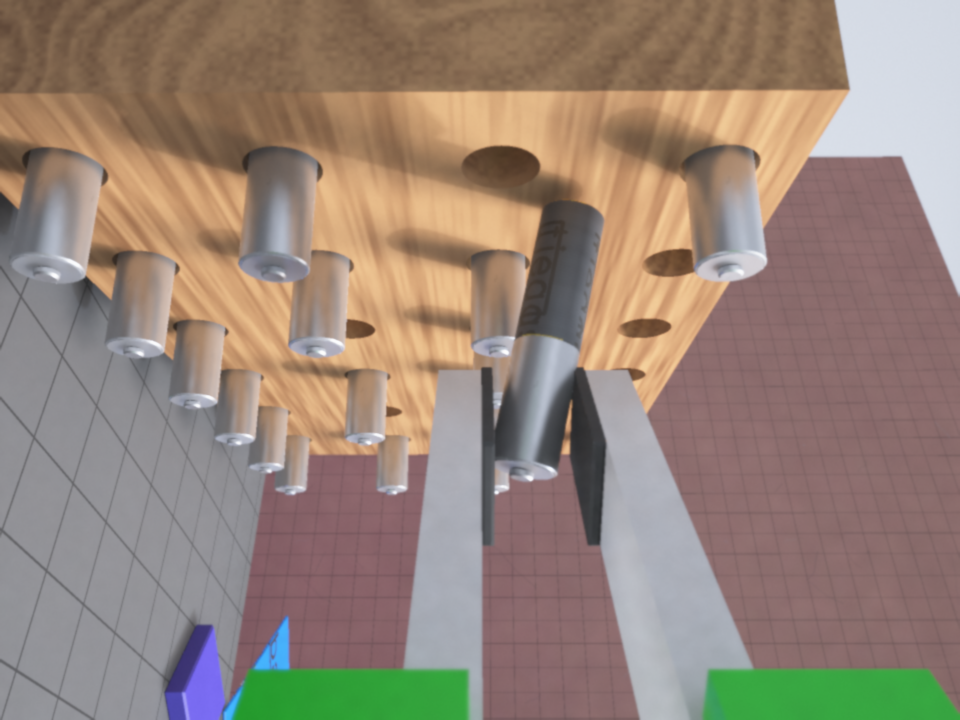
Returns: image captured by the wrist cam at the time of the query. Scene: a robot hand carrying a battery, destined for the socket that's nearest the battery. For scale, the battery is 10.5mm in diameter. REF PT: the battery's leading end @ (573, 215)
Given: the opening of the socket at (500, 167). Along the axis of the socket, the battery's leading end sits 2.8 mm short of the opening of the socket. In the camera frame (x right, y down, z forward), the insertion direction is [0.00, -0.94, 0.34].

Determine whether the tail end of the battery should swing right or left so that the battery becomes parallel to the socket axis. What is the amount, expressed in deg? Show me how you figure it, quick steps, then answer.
Tip at (573, 215)
30 mm back along its center line: (539, 383)
If it were straight, that would be at (580, 387)
The difference has a component of 40.6 px left
At about 6.5 px/mm, that's 40.6 / 6.5 = 6.2 mm
Its tail end leans asin(6.2 / 30) = 12° that way, so its tip points right
Answer: 12 degrees right

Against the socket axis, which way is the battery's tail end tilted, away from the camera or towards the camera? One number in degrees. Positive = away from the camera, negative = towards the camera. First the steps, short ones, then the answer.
If it were straight, the battery would be seen about 61° from end-on
It's seen about 60° from end-on
Its tail end leans 61 - 60 = 1° towards the camera, so its tip points away from the camera
Answer: -1

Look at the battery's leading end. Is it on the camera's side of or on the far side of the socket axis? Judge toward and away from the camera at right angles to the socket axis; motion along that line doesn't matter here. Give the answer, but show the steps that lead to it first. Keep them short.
Tip at (573, 215), socket at (500, 167)
Gap along the axis ≈ 2.8 mm
Pushed straight in, it lands at (572, 200)
Its miss has a component of 35.1 px away from the camera
Scale that way ≈ 3.25 px/mm
Offset = 35.1 / 3.25 = 10.8 mm
Answer: Far side

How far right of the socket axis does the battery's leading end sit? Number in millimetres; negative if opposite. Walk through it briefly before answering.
Tip at (573, 215), socket at (500, 167)
Gap along the axis ≈ 2.8 mm
Pushed straight in, it lands at (572, 200)
Its miss has a component of 71.0 px right
Scale that way ≈ 6.2 px/mm
Offset = 71.0 / 6.2 = 11.5 mm
Answer: +11.5

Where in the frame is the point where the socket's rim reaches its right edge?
(540, 166)

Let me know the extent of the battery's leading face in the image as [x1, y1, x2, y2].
[543, 198, 603, 230]

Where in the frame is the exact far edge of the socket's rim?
(502, 188)

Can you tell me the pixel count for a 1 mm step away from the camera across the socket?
3.5

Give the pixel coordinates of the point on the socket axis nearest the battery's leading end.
(500, 183)
